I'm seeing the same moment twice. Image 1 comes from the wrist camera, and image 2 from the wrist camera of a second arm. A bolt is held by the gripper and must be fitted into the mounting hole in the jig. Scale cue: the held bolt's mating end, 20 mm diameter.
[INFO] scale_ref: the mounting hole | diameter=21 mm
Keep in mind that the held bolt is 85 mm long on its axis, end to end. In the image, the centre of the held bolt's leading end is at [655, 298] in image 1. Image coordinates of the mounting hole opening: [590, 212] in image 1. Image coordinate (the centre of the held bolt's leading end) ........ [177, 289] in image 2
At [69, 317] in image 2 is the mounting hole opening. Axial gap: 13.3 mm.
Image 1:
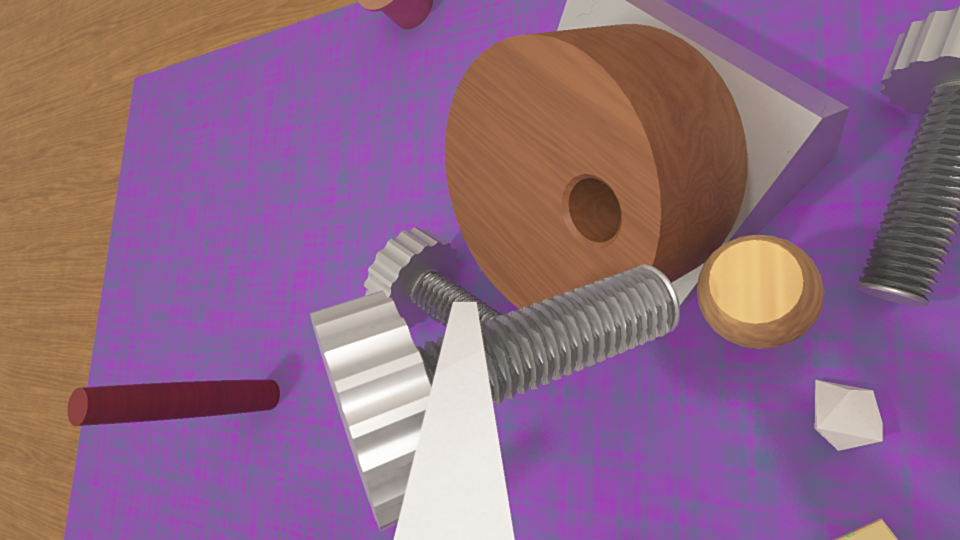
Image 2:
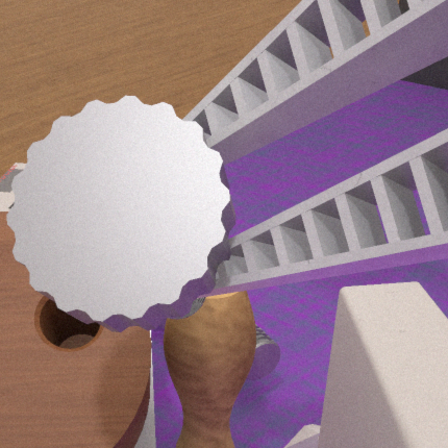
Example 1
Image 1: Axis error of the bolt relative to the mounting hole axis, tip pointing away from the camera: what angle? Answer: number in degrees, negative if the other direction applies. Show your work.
Tip at [655, 298]
50 mm back along its center line: [488, 362]
If it were straight, that would be at [520, 379]
The difference has a component of 28.6 px away from the camera
At about 2.35 px/mm, that's 28.6 / 2.35 = 12.2 mm
Its back end leans asin(12.2 / 50) = 14° that way, so its tip points toward the camera
Final answer: -14

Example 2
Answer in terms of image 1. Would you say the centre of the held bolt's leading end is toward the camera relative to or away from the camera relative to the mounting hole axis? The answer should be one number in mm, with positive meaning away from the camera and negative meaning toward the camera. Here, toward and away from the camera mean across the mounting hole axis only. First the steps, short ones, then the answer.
Image 1: tip at [655, 298], mounting hole at [590, 212]
Image 2: tip at [177, 289], mounting hole at [69, 317]
Let g be the gap along the axis, d the offset away from image 1's camera, and s the offset downward in image 1
s ≈ 30.8 mm
In image 1 it looks -7.5 mm out along the axis: 0.68 g + 0.72 d - 0.09 s = -7.5
In image 2 it looks -0.6 mm out along the axis: 0.36 g - 0.71 d - 0.61 s = -0.6
Solving: g = 13.1 mm, d = -19.0 mm
Final answer: -19.0
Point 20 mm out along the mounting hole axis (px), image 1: [546, 229]
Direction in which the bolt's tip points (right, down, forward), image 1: [0.90, -0.29, 0.33]
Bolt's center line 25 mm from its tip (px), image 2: [164, 272]
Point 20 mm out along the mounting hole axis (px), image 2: [63, 295]
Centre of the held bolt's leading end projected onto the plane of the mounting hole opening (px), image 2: [176, 305]
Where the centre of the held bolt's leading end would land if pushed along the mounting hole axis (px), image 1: [683, 282]
